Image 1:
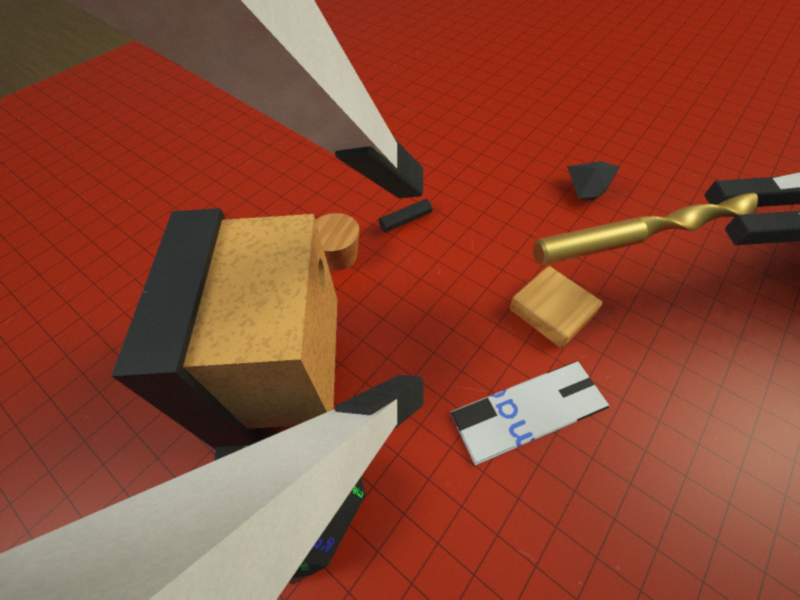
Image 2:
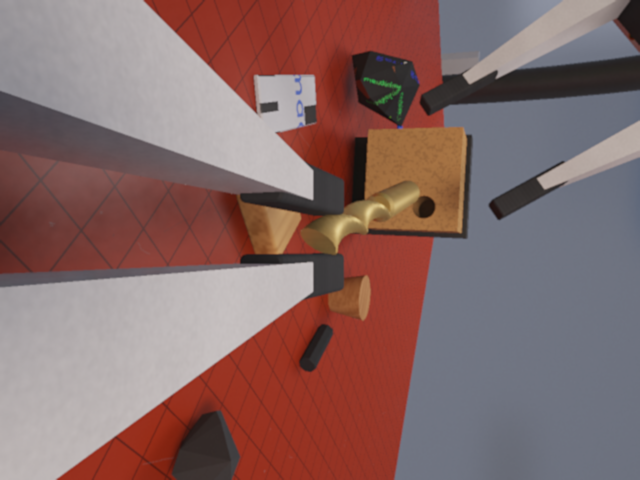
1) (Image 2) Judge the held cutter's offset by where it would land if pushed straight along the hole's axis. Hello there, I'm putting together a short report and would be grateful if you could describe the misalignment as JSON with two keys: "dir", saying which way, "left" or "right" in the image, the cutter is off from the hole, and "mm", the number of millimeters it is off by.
{"dir": "right", "mm": 4.3}
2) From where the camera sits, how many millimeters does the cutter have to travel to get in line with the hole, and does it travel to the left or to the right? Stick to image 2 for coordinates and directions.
4.3 mm, to the left
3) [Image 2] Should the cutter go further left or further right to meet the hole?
left
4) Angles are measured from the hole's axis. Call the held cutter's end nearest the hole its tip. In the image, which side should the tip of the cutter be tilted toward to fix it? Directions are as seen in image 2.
Left
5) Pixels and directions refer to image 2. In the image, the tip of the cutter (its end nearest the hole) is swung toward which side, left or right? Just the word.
right
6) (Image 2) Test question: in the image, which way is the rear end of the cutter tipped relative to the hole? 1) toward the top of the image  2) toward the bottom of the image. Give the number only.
2
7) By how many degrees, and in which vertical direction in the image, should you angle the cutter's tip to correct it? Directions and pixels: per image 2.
13° down
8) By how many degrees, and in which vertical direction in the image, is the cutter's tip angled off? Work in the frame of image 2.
13° up
